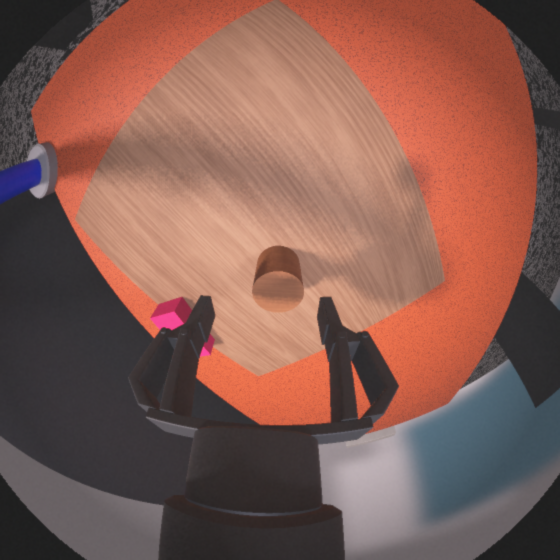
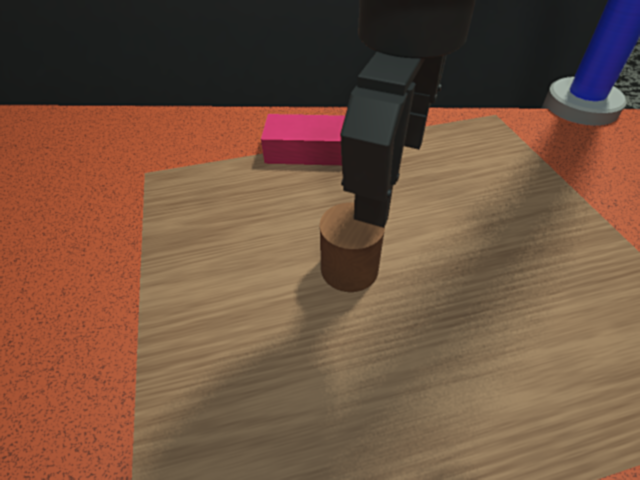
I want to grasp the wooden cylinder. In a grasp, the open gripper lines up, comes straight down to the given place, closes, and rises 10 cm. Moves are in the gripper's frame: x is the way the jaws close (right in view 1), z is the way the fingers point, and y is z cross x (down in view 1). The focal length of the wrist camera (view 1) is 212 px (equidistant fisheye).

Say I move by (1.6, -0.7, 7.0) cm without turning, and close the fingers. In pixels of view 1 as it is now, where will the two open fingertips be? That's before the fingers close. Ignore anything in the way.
(244, 255) and (323, 256)

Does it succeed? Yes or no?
No
